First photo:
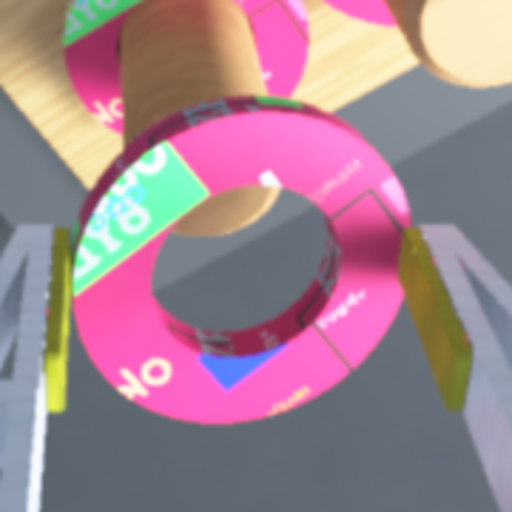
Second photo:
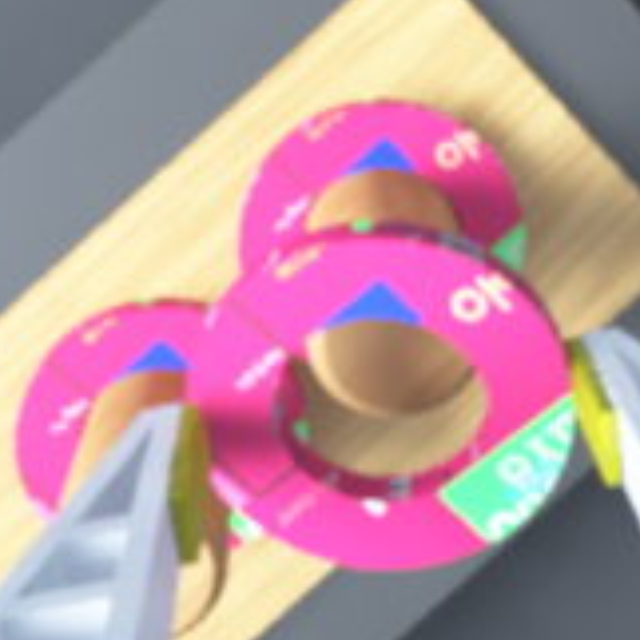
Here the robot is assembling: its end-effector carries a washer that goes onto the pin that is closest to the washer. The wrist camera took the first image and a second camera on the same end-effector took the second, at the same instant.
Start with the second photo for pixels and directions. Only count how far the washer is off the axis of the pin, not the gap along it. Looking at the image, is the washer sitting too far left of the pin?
Yes

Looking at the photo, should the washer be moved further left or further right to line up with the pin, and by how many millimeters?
Further right, 3.0 mm

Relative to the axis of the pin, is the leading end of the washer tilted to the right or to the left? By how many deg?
9.9 degrees right

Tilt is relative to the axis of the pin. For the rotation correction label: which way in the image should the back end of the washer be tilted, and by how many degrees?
Right, 9.9°

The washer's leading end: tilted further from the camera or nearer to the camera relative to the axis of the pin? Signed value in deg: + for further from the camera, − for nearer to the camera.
-6.8
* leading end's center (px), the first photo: (236, 249)
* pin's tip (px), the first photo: (204, 180)
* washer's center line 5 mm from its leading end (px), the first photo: (247, 272)
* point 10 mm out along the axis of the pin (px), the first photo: (211, 227)
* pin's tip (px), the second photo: (400, 339)
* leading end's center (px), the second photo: (384, 387)
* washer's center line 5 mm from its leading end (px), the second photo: (380, 411)
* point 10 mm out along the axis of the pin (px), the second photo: (406, 371)
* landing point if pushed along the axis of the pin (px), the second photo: (377, 341)
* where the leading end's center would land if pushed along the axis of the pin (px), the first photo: (224, 182)

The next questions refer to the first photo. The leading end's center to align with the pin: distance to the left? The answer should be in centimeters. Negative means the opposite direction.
0.29

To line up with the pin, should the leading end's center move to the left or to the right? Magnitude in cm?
0.29 cm left
